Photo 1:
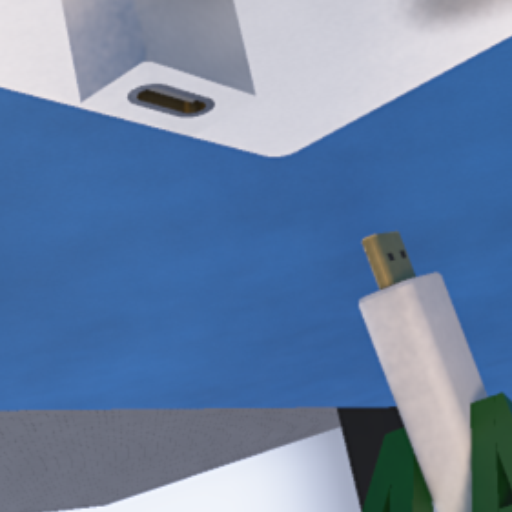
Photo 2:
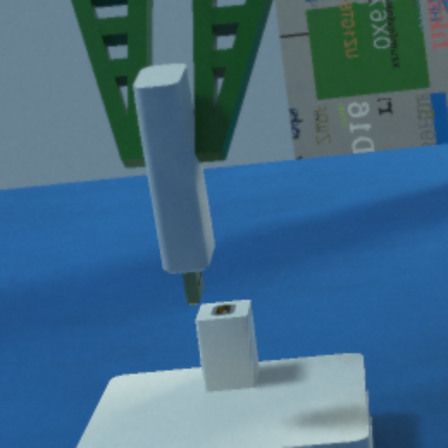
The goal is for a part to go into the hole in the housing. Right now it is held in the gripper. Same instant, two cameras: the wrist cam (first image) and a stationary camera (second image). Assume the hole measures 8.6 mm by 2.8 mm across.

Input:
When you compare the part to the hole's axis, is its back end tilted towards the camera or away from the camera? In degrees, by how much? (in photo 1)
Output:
away, 11 degrees
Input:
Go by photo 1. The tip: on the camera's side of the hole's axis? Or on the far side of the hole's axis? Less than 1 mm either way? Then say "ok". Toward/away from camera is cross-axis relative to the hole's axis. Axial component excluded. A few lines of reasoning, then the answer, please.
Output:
Photo 1: tip at (380, 235), hole at (172, 101)
Photo 2: tip at (195, 295), hole at (223, 309)
Let g be the gap along the axis, d the offset away from photo 1's camera, and s the offset to the right in photo 1
s ≈ 19.6 mm
In photo 1 it looks 21.1 mm out along the axis: 0.9 g + 0.44 d - 0.04 s = 21.1
In photo 2 it looks -4.6 mm across the axis (right is positive): -0.66 d + 0.75 s = -4.6
Solving: g = 10.0 mm, d = 29.2 mm
Final answer: far side
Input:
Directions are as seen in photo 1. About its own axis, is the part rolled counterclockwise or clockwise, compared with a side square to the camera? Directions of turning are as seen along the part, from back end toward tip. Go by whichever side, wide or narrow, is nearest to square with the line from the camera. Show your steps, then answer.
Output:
Across its tip, its midline runs from (372, 238) to (387, 231)
Square to the camera, that would run from (371, 238) to (389, 231)
So it's rolled about 26° counterclockwise
Final answer: counterclockwise
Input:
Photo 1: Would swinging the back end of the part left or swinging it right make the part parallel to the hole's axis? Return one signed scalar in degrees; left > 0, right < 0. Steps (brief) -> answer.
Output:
Tip at (380, 235)
30 mm back along its center line: (462, 451)
If it were straight, that would be at (437, 460)
The difference has a component of 29.9 px right
At about 7.89 px/mm, that's 29.9 / 7.89 = 3.8 mm
Its back end leans asin(3.8 / 30) = 7° that way, so its tip points left
Final answer: +7
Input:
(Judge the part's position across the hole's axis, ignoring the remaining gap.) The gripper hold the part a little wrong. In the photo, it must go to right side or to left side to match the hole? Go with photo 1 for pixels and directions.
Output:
Left side
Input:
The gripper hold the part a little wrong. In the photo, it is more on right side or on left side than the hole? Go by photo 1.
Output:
Right side
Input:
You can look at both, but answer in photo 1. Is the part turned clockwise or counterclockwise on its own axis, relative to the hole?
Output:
clockwise
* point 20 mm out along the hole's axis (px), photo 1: (211, 282)
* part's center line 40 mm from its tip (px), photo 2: (160, 82)
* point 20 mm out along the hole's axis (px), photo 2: (210, 209)
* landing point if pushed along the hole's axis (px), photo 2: (203, 351)
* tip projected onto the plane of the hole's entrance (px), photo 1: (361, 163)
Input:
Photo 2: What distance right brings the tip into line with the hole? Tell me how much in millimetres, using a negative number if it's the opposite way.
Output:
+4.8
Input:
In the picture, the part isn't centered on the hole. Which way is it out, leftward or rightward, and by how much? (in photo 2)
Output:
Leftward, 4.8 mm
